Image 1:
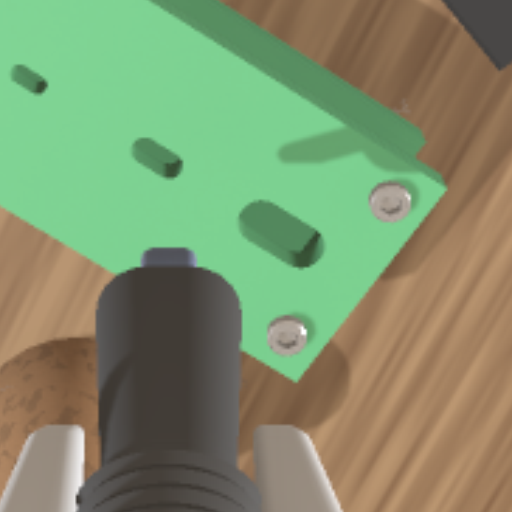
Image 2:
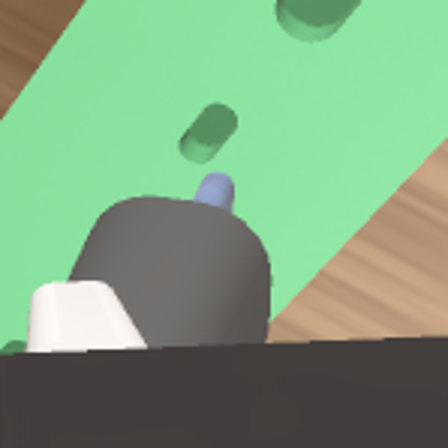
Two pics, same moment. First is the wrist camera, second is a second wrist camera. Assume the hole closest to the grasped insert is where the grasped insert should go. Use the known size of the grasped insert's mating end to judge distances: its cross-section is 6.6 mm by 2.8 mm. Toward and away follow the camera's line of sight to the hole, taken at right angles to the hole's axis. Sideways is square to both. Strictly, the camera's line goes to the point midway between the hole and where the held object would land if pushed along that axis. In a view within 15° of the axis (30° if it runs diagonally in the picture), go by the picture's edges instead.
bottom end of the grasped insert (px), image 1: (168, 257)
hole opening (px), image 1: (156, 158)
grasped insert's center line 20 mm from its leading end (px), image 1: (168, 353)
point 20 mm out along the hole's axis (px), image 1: (155, 231)
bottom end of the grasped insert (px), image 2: (218, 204)
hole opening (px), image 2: (208, 134)
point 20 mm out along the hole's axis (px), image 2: (156, 225)
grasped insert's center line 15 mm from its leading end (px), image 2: (176, 288)
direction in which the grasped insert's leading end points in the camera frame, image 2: [0.37, -0.38, 0.84]
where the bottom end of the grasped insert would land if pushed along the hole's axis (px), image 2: (257, 125)
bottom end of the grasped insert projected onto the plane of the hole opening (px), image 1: (168, 191)
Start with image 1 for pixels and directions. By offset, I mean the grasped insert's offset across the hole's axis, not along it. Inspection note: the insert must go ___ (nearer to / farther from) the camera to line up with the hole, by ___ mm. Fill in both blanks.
Nearer to, 4.8 mm
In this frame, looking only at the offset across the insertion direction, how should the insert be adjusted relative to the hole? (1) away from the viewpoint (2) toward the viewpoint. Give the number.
2
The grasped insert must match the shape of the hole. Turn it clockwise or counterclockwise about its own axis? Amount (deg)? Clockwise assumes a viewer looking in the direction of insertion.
33.6 degrees clockwise
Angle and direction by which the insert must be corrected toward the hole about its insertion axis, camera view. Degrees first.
33.6° clockwise
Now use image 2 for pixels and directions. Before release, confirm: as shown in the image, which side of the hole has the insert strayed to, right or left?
Right
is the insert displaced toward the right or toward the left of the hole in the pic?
toward the right
